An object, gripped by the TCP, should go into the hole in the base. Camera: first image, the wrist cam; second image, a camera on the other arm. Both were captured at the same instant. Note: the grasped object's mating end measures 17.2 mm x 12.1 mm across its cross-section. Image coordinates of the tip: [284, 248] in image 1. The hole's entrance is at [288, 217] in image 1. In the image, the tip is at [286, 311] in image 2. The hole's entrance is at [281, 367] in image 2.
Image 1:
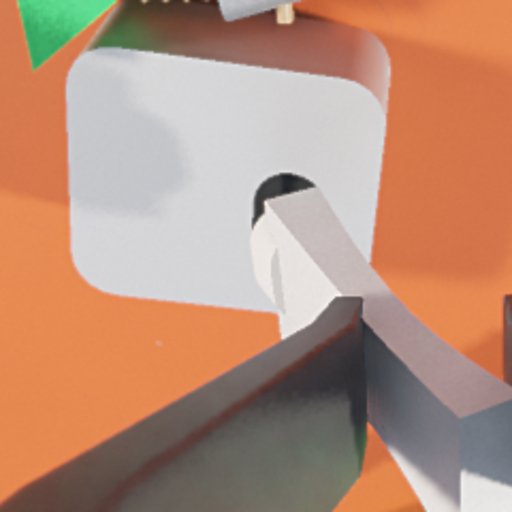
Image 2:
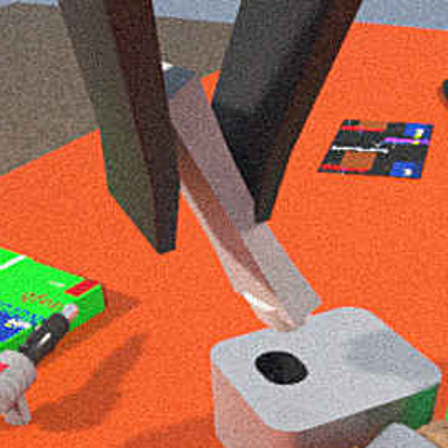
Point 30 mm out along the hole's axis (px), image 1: [269, 301]
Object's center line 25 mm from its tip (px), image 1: [348, 321]
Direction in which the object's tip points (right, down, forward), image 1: [-0.51, -0.51, 0.69]
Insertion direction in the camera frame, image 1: [-0.04, -0.54, 0.84]
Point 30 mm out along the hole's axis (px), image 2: [281, 269]
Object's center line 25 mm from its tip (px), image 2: [243, 242]
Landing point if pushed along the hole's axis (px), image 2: [285, 377]
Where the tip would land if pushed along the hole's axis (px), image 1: [296, 194]
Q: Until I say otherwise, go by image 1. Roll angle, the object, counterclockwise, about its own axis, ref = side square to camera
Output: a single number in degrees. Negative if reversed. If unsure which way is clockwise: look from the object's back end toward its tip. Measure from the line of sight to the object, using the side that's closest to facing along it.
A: -28.8
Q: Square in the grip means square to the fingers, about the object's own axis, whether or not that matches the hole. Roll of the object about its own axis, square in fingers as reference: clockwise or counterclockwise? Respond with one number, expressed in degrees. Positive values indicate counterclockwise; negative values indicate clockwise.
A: 0.5
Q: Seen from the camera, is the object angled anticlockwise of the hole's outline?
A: Yes
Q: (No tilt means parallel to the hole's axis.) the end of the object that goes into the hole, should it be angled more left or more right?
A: right
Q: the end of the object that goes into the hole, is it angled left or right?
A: left
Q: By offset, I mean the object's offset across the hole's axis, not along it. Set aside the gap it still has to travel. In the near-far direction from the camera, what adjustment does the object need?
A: Move it farther from the camera.
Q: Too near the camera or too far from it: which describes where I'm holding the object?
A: Too near the camera.
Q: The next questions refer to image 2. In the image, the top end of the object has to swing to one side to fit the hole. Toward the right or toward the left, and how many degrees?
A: Toward the right, 24.0°
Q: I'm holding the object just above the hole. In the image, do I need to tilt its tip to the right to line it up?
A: No
